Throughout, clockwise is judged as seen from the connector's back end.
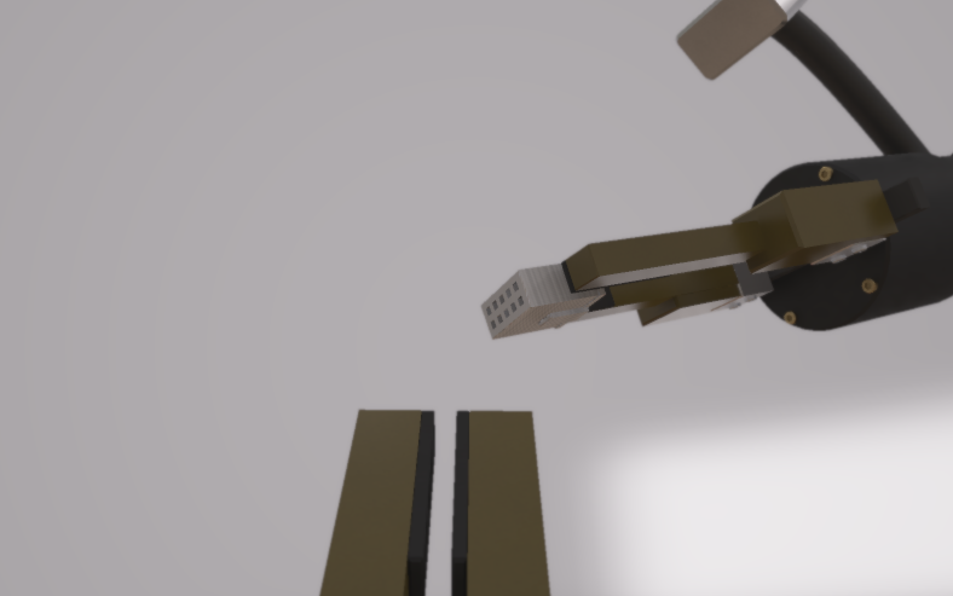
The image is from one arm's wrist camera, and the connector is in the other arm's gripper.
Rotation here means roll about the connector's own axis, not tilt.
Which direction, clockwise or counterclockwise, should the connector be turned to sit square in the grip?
Counterclockwise
